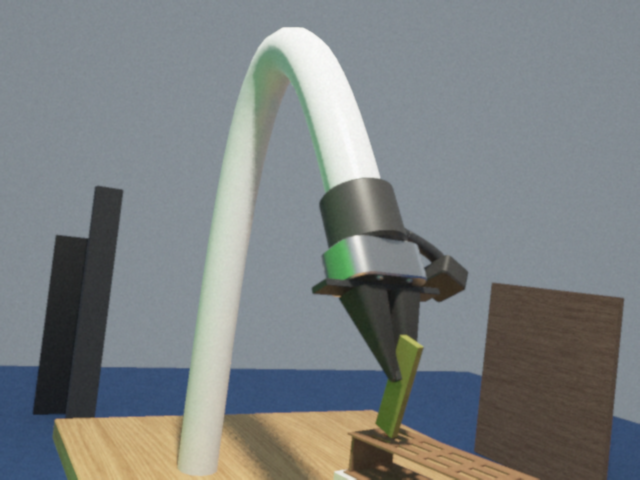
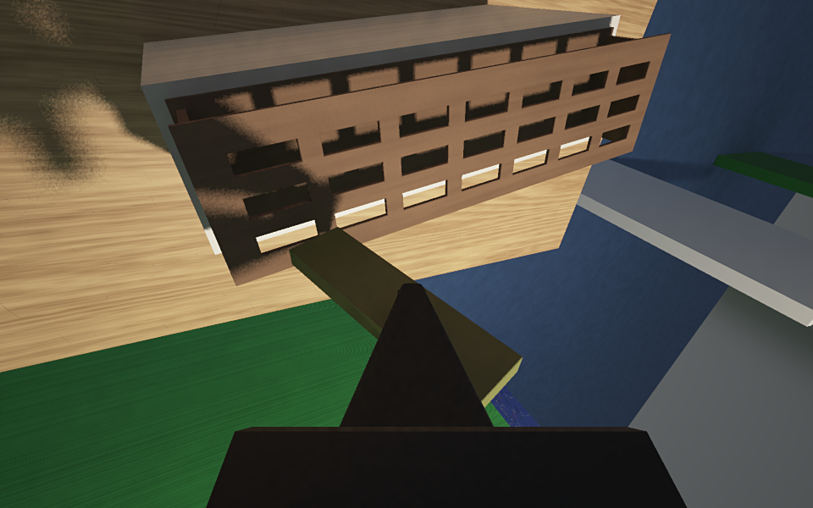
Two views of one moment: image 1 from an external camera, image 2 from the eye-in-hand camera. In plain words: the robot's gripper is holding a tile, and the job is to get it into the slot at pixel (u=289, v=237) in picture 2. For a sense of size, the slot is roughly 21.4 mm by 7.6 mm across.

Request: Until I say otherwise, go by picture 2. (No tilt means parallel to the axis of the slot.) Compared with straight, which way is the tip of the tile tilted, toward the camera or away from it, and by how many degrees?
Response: Toward the camera, 8°

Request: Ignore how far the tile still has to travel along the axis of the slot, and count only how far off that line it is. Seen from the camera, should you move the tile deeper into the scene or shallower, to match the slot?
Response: Shallower

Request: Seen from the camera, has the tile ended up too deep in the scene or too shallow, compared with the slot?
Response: Too deep

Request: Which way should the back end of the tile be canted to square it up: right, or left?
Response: It should be canted left.

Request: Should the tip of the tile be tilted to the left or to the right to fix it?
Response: The tip should be tilted to the right.

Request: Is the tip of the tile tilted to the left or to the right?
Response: The tip is tilted to the left.

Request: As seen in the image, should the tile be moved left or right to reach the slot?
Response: Left

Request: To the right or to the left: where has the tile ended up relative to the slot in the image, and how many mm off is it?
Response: To the right, 6.7 mm

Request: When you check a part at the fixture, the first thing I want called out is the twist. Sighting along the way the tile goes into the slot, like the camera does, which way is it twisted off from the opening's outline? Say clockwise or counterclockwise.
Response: clockwise
